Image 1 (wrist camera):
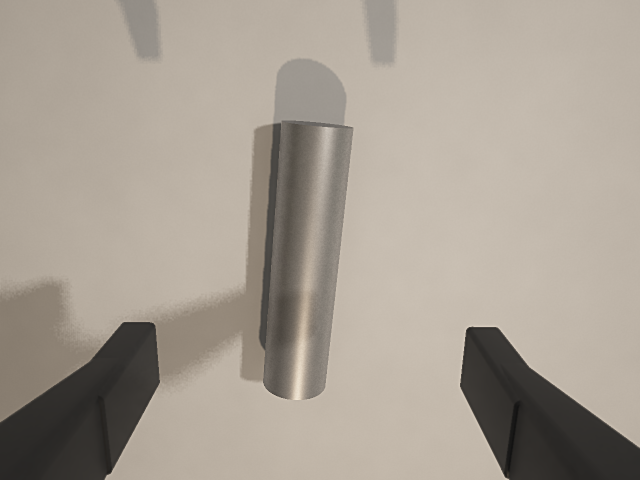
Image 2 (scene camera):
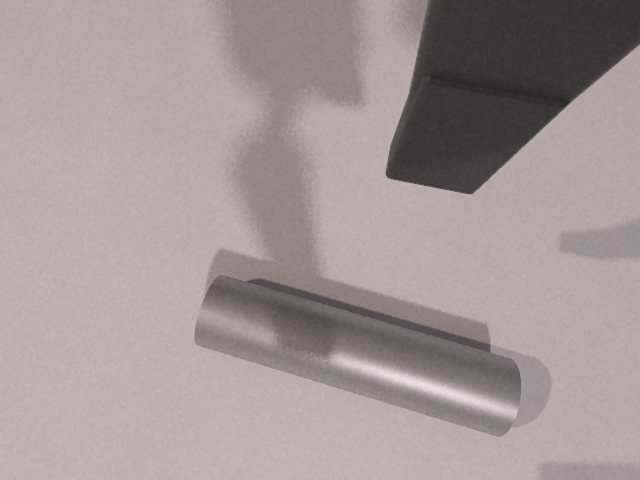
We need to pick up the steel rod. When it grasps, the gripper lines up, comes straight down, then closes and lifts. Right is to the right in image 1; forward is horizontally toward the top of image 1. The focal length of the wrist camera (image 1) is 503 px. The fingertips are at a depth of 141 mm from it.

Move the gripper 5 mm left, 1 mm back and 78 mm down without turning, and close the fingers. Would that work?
No.

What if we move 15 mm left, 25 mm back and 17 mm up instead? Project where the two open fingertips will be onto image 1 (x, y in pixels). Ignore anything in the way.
(90, 471) and (416, 474)

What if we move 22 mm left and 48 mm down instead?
(136, 290) and (366, 294)

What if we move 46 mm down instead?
(195, 292) and (427, 295)

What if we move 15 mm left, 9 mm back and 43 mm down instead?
(154, 318) and (387, 322)
